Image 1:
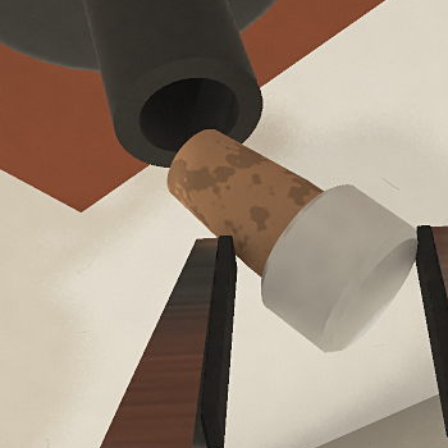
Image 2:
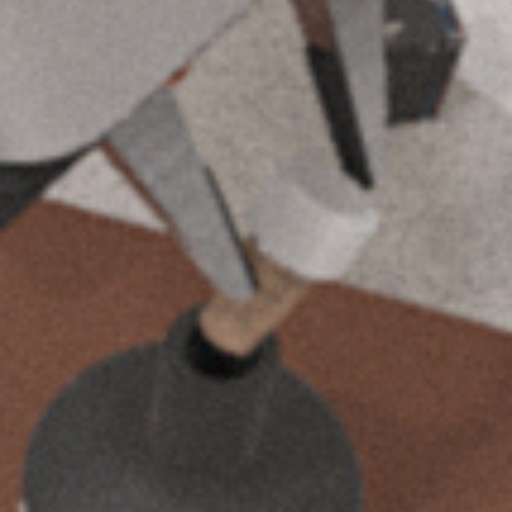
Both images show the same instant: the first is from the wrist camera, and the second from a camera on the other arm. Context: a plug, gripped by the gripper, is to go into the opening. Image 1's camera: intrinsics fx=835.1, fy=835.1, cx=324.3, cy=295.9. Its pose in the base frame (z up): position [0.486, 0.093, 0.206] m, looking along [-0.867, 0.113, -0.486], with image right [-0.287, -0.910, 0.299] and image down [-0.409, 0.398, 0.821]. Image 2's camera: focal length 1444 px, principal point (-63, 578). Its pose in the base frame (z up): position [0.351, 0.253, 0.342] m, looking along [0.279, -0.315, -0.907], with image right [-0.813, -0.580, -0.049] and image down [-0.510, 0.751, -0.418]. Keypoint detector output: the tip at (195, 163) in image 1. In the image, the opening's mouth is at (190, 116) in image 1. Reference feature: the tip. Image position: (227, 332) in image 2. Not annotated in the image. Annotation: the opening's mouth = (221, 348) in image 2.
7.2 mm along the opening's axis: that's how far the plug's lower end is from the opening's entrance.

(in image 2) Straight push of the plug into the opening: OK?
No. Tilt the plug's rear end 20.7 degrees left and 25.6 degrees to the near side, pivoting on its tip. Move the plug 2 mm to the far side. Then guide it straight in.
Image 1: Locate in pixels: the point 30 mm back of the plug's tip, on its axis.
(371, 292)
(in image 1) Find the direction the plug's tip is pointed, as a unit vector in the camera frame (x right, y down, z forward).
[-0.76, -0.57, 0.30]
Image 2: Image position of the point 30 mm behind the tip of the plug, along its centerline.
(329, 192)
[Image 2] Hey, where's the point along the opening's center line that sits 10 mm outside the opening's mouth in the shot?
(229, 316)
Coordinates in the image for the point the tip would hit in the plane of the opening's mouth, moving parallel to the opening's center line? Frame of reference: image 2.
(221, 355)
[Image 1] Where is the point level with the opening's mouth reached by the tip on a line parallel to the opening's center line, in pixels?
(183, 124)
